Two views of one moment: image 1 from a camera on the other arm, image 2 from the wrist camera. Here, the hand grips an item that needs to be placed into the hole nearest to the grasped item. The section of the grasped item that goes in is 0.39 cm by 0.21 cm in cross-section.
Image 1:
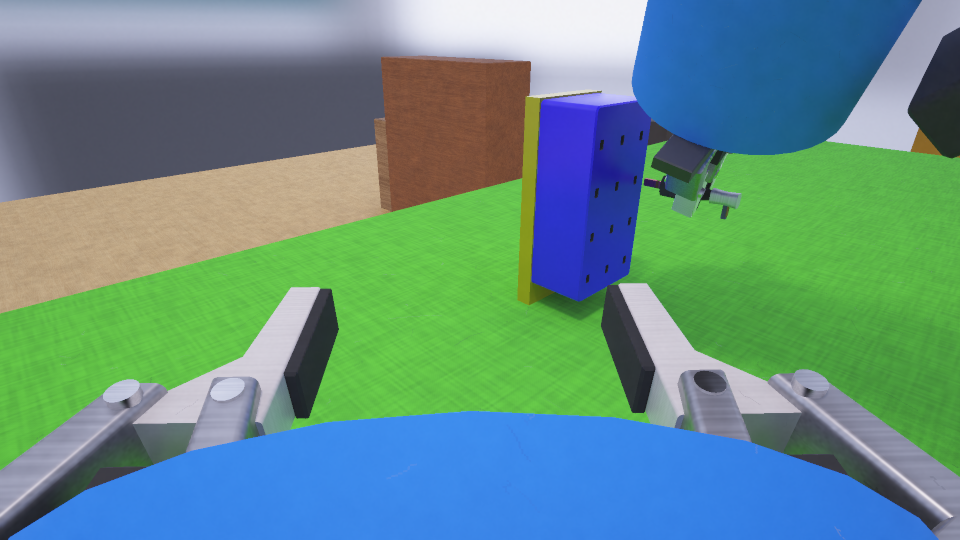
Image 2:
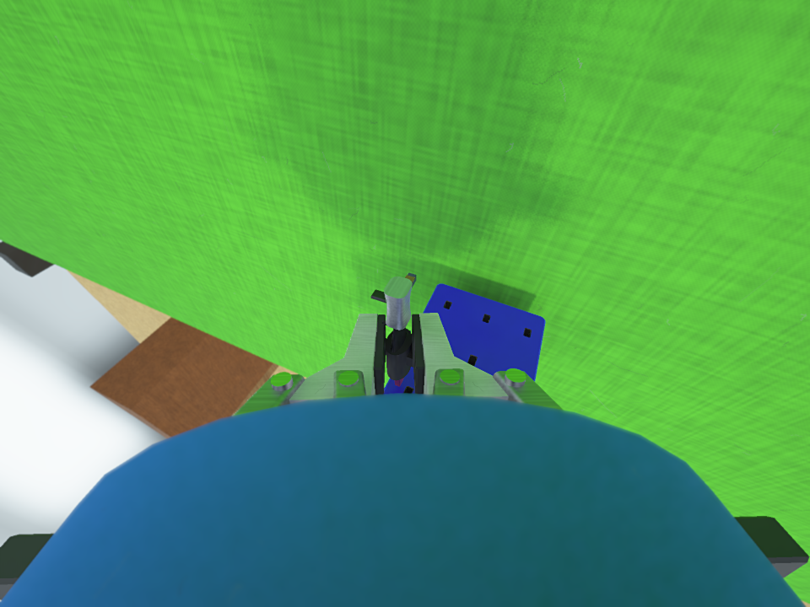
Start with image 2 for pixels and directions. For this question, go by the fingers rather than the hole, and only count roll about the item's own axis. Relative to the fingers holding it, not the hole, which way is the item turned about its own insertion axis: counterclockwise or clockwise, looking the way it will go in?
Clockwise
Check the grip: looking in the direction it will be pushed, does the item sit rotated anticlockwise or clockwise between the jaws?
It sits rotated clockwise between the jaws.
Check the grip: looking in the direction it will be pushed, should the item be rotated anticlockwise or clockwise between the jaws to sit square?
It should be rotated anticlockwise between the jaws.
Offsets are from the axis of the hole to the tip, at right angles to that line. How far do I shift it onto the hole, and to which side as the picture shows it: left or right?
3.6 mm to the right
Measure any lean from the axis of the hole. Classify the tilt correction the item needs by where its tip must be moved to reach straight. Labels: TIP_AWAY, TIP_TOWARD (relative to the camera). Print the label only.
TIP_AWAY
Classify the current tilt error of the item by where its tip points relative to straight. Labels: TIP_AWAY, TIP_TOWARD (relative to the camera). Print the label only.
TIP_TOWARD
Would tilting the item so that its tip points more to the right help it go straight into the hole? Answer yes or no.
no
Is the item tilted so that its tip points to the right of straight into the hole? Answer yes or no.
yes
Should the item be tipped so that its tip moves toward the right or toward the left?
Its tip should move toward the left.
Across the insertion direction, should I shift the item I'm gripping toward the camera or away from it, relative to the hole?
I should shift it toward the camera.
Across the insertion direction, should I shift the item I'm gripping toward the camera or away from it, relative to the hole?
I should shift it toward the camera.
